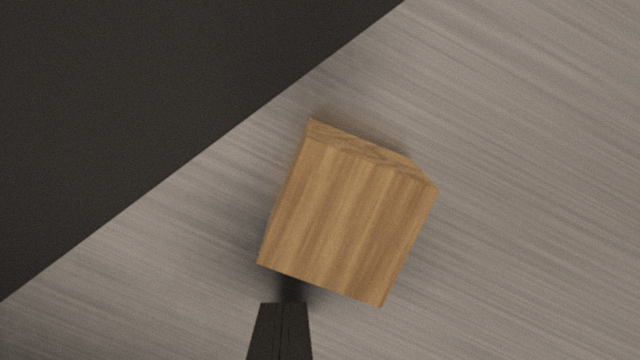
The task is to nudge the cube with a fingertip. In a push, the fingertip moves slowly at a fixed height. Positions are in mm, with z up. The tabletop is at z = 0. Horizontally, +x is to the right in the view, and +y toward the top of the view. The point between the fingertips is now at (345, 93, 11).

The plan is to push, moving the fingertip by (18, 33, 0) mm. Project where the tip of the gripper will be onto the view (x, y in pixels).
(355, 208)

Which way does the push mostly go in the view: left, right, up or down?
up

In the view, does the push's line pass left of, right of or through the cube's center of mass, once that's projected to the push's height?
Right of it

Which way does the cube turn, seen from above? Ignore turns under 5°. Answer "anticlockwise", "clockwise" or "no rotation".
anticlockwise
